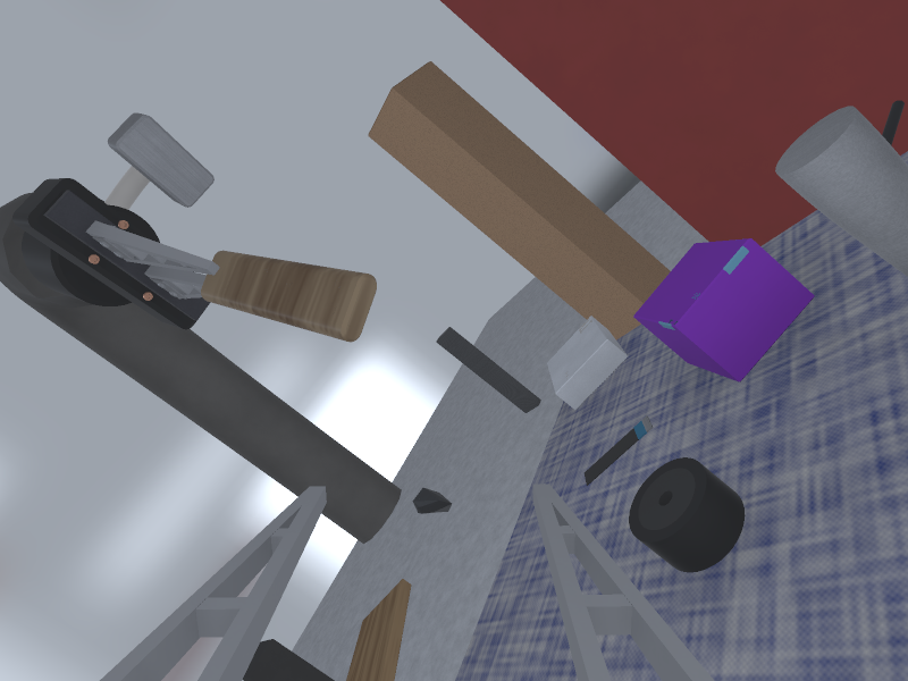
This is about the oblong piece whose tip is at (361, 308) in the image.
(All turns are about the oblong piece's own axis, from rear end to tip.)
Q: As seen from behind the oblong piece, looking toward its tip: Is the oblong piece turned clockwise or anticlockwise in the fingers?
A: Clockwise

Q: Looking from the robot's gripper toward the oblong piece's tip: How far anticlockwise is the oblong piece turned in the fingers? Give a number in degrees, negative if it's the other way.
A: -16

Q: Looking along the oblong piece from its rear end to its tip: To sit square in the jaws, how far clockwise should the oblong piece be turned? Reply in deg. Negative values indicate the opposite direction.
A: -16

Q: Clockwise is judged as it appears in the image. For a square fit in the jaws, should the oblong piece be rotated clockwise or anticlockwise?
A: Clockwise
